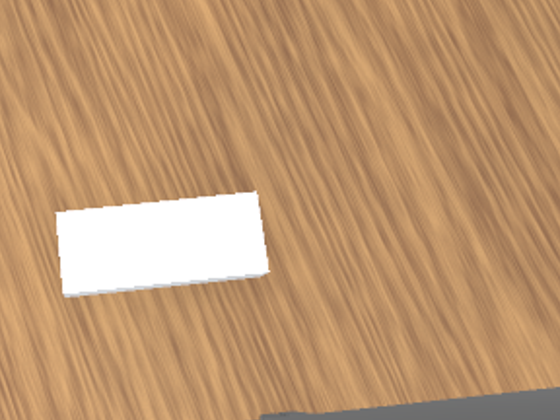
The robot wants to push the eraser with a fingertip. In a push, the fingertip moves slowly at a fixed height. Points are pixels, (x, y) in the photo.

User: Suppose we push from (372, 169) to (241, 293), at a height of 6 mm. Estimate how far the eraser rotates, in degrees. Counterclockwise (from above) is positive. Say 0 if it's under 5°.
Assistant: -18
